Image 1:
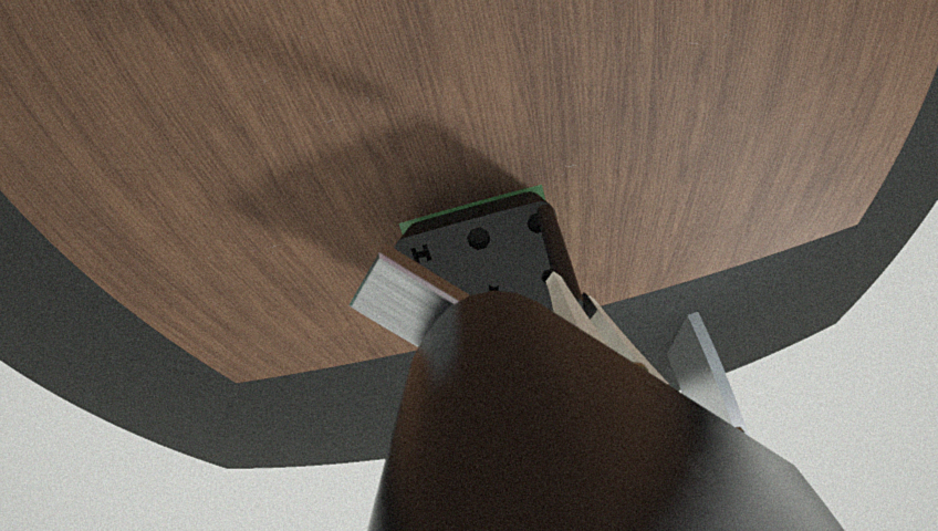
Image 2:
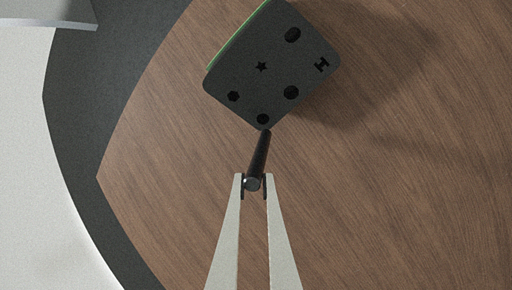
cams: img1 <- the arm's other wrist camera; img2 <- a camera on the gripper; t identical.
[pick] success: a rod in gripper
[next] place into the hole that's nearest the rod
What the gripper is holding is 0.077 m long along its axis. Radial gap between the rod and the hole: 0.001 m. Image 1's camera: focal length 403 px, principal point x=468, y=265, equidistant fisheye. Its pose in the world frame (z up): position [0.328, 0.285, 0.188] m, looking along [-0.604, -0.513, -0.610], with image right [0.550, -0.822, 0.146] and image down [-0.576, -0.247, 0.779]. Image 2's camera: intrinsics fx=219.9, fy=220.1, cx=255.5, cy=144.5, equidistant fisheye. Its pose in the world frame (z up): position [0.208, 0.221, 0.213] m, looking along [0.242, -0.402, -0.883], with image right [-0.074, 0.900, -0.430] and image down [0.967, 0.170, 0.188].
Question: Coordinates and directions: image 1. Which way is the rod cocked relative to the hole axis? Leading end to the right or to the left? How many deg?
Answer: right, 1°
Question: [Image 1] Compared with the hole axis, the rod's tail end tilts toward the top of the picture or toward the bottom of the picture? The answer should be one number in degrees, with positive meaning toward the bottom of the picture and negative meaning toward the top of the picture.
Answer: 17
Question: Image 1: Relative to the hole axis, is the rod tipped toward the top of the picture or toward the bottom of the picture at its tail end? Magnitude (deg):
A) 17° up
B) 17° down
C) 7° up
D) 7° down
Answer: B
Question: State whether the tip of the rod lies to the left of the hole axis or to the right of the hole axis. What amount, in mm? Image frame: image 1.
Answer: right, 2.3 mm
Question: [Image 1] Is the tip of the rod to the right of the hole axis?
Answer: yes
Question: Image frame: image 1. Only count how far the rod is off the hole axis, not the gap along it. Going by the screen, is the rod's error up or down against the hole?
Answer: The error is up on the screen.
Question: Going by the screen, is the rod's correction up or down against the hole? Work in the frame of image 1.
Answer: The correction is down on the screen.
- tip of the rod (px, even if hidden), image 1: x=545, y=211
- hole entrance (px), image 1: x=537, y=223
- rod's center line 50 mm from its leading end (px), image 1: x=561, y=266
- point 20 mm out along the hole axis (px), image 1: x=543, y=231
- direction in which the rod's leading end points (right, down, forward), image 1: [0.03, -0.56, 0.83]
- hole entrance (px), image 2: x=263, y=119
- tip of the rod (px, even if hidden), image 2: x=266, y=133
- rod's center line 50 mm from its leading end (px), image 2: x=258, y=161
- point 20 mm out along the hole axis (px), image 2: x=263, y=132
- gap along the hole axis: 10.0 mm
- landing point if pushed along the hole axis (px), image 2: x=265, y=127
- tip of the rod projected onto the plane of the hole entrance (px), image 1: x=541, y=208
